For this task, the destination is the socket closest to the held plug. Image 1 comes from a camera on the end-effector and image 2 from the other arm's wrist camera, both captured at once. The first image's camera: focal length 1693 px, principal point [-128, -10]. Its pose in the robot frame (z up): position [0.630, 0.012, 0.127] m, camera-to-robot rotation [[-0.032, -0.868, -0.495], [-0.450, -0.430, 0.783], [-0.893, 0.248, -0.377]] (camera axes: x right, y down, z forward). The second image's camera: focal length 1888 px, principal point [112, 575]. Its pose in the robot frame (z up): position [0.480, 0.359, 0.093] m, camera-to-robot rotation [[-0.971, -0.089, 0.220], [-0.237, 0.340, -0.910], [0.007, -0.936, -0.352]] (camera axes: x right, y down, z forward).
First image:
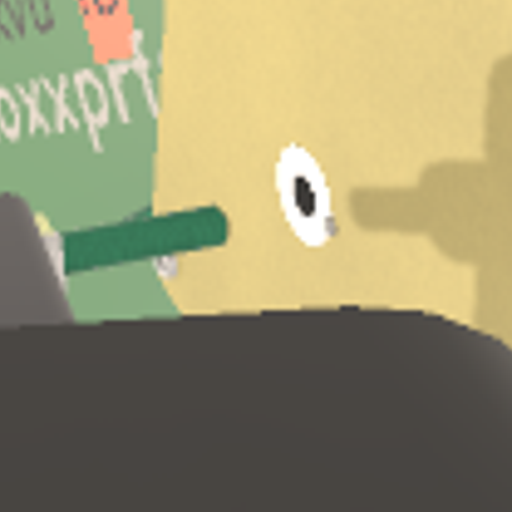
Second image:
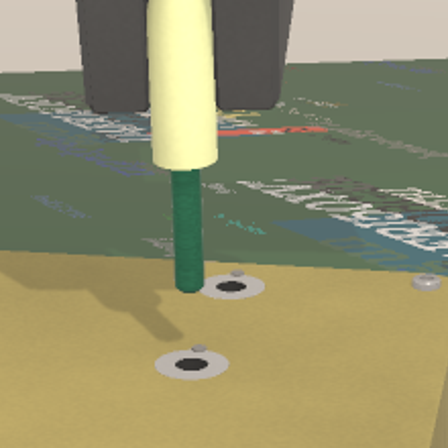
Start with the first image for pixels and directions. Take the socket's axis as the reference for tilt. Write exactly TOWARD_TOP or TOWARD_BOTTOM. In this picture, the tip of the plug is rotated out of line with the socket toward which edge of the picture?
TOWARD_BOTTOM

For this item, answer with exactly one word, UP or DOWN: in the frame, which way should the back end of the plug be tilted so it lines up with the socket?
DOWN

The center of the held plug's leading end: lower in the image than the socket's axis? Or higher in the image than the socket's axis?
lower

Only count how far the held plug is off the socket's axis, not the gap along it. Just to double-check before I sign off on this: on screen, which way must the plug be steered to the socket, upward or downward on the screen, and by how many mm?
Upward, 0.9 mm

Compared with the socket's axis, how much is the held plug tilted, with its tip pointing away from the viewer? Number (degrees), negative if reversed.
-1

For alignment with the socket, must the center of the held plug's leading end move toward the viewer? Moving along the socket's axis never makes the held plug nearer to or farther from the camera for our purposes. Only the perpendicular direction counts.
no

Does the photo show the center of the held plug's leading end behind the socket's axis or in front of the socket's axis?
in front

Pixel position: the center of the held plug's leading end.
[223, 224]

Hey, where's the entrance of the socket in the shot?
[304, 195]

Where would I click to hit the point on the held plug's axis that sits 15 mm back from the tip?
[77, 251]

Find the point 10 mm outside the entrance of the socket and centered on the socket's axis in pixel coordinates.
[212, 216]

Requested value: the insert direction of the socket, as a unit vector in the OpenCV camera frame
[0.95, -0.17, 0.24]

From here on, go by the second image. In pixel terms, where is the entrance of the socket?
[191, 364]

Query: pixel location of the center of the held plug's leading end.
[190, 289]

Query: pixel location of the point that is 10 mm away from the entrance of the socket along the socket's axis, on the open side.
[190, 294]

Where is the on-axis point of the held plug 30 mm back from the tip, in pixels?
[181, 65]

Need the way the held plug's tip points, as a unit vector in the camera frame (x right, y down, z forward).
[0.06, 0.85, 0.53]

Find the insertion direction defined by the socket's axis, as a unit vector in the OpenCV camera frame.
[0.03, 0.87, 0.50]

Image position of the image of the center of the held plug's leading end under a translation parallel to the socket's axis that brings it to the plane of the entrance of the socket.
[190, 358]

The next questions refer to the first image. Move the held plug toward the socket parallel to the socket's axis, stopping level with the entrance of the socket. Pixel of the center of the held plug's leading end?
[315, 203]

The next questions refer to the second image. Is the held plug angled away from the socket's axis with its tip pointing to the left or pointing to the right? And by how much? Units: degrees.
right, 1°

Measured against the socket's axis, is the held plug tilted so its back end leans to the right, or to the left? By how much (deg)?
left, 1°
